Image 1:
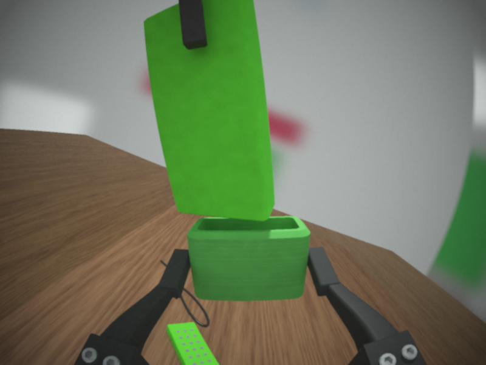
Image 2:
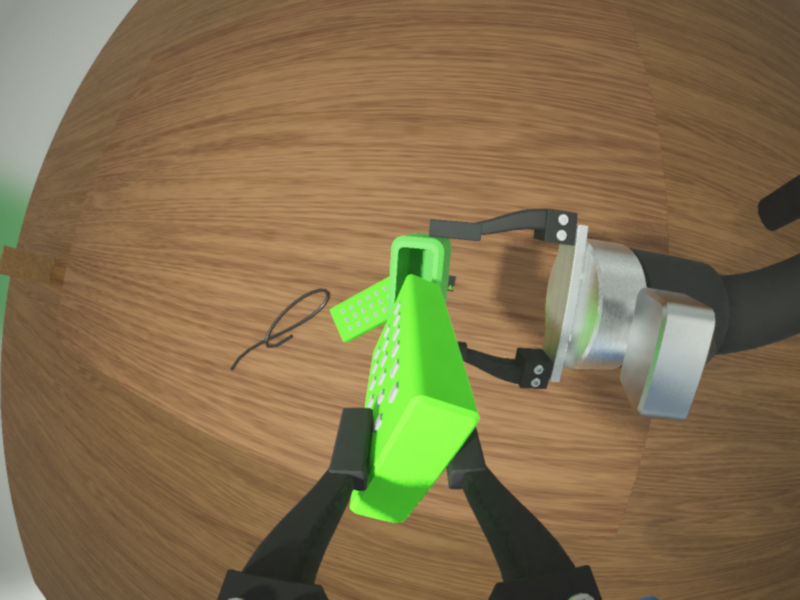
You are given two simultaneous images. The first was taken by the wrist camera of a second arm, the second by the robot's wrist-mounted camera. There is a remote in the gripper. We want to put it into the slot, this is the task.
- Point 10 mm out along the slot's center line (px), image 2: x=407, y=300
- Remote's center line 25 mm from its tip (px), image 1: x=215, y=158
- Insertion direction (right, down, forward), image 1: [0.02, 0.99, 0.15]
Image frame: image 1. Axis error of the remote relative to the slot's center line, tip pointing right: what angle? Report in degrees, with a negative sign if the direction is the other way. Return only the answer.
6
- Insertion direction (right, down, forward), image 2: [0.25, -0.23, 0.94]
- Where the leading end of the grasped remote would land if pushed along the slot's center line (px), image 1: x=225, y=223
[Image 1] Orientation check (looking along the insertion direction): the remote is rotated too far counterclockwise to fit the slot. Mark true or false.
False
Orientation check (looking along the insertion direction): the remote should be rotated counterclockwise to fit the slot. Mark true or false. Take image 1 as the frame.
True
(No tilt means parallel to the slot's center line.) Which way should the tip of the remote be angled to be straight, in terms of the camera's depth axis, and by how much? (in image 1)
Toward the camera, 14°
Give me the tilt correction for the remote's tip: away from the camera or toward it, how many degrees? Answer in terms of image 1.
Toward the camera, 14°
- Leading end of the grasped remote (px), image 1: x=224, y=209
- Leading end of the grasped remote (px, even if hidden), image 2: x=405, y=322
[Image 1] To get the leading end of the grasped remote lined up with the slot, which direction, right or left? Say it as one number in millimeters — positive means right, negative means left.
11.1
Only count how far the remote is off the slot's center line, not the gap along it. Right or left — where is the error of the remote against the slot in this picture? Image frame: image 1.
Left
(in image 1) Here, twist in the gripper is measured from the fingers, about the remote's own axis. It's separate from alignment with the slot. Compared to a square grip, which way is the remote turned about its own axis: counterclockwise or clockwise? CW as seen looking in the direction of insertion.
Clockwise
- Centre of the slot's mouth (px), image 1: x=248, y=223
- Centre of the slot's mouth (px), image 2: x=412, y=296
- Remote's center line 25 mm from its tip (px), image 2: x=406, y=346
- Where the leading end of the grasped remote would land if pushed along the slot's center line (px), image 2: x=409, y=317
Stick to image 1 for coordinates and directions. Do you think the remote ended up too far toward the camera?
No
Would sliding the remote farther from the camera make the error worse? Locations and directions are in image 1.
Yes
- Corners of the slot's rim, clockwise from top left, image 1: x=203, y=218, x=292, y=217, x=300, y=228, x=196, y=230
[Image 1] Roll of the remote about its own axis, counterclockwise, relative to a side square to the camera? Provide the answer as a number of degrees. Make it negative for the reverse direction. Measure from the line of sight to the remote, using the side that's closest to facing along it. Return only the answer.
-29
